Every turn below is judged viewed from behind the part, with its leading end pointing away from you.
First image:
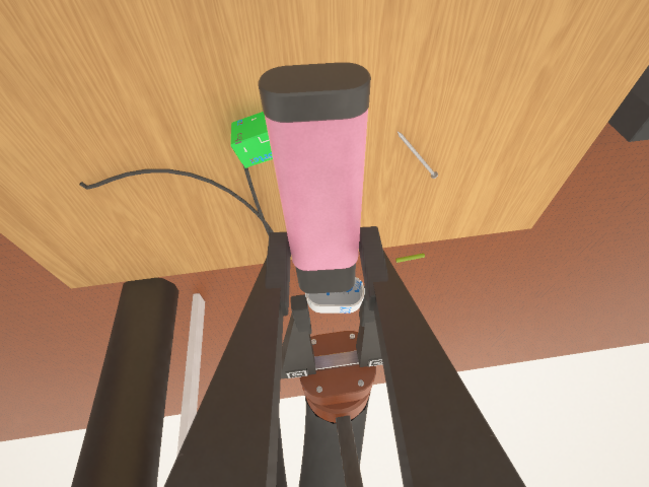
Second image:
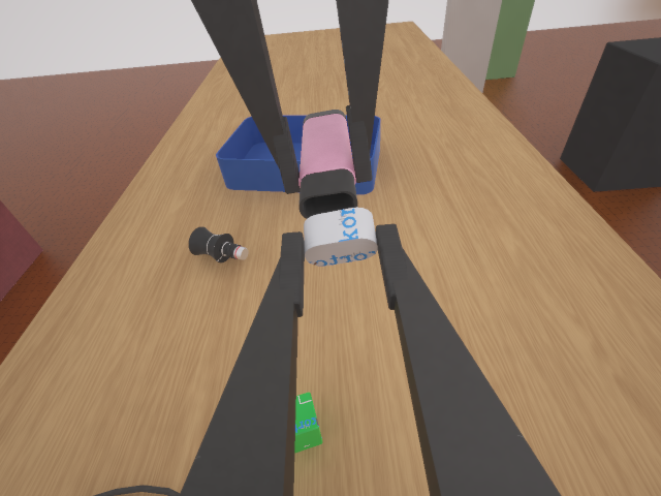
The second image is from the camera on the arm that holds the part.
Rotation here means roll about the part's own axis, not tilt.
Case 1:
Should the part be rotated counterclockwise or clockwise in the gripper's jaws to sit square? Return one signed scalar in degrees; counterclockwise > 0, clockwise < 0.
-9
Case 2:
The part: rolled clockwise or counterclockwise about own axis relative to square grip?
counterclockwise
